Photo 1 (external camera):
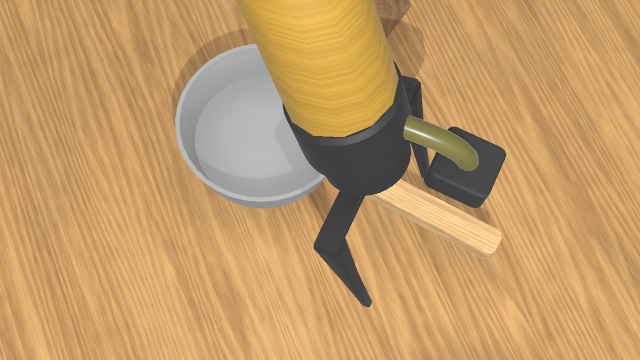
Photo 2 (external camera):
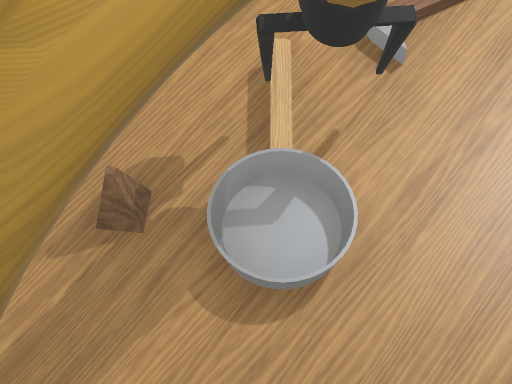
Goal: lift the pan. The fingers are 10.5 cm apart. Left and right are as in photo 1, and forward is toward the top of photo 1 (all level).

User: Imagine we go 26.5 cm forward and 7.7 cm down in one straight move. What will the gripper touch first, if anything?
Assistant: The pan
